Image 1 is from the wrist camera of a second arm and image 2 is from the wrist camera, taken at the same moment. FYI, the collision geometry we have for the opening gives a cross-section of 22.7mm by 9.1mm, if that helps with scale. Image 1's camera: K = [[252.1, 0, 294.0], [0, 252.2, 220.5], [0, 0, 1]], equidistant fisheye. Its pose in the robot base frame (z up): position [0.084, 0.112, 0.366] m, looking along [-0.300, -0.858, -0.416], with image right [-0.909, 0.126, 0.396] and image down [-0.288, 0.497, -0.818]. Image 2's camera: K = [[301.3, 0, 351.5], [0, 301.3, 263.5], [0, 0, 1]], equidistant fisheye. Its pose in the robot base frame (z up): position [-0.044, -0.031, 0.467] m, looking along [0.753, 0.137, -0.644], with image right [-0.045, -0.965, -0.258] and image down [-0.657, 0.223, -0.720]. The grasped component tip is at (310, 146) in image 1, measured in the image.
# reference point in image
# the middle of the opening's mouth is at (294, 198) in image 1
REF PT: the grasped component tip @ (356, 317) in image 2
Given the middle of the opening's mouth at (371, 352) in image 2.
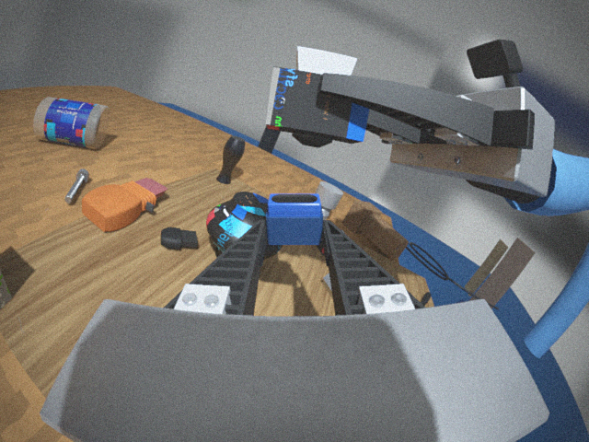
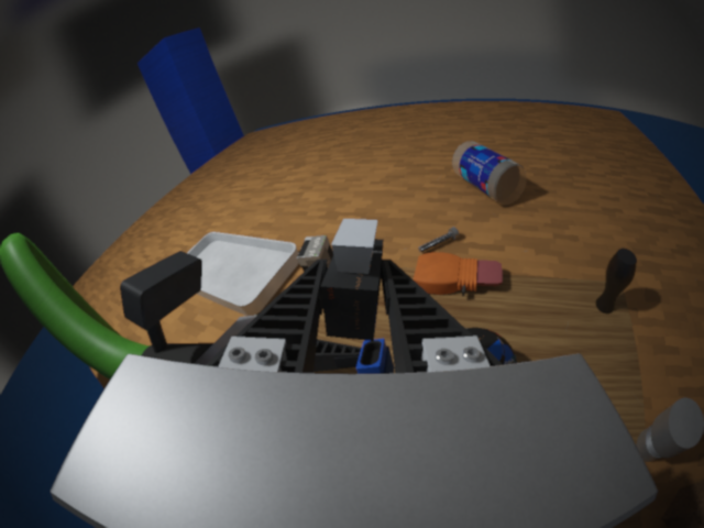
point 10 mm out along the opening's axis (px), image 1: (294, 180)
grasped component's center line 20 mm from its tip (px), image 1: (317, 107)
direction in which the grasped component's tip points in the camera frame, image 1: [-0.16, 0.96, 0.23]
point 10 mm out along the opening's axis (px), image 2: (367, 338)
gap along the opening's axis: 28.0 mm
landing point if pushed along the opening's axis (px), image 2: (369, 360)
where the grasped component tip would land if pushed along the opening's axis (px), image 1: (309, 198)

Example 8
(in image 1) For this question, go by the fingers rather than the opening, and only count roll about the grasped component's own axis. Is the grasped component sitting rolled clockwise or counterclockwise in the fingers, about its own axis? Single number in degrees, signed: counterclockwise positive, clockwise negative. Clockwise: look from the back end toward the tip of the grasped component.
-8

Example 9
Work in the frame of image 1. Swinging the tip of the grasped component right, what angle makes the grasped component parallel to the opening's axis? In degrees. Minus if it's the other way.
9

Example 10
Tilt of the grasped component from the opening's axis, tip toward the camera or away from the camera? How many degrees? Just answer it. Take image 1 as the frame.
17 degrees toward

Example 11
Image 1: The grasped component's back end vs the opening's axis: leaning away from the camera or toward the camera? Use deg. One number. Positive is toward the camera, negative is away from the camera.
-17

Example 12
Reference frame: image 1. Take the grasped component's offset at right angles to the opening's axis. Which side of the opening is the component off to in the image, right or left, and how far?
Right, 7.9 mm

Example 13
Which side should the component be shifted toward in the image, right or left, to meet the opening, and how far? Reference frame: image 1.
Left, 7.9 mm
